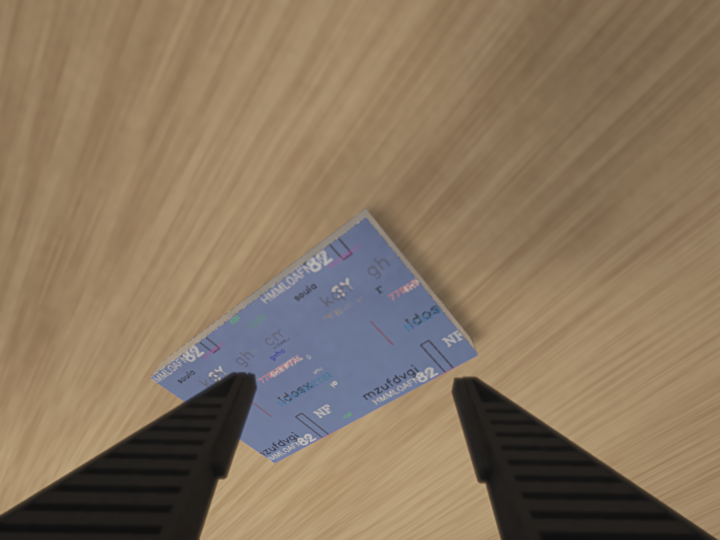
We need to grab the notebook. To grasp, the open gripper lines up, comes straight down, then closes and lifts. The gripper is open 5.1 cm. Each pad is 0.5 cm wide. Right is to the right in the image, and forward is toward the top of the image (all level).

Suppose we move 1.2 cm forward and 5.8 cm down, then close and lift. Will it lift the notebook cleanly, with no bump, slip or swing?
No

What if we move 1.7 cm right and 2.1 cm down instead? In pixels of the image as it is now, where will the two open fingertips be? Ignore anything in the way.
(328, 330) and (491, 333)

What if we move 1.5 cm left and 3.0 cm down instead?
(235, 312) and (387, 315)
